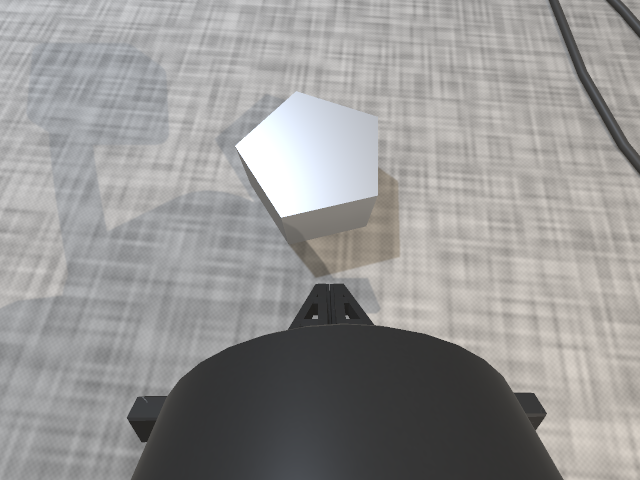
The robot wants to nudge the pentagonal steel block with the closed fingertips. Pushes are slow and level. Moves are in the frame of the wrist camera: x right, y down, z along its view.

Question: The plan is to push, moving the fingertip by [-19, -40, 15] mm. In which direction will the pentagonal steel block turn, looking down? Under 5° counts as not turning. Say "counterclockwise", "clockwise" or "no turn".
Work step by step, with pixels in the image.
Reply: The push goes from [329, 287] to [284, 190].
In the image, it goes mostly up.
The center of mass is at [314, 171]. Projected to the push's height, it's at [313, 162].
The push's line passes left of the center of mass.
Pushing up, left of the center of mass, turns it clockwise.
Answer: clockwise

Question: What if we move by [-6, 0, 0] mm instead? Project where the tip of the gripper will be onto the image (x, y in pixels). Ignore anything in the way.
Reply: [314, 287]

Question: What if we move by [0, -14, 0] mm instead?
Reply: [329, 250]

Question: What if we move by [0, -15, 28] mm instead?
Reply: [327, 248]

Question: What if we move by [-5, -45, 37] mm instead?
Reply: [318, 187]

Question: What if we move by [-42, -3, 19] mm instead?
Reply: [233, 274]
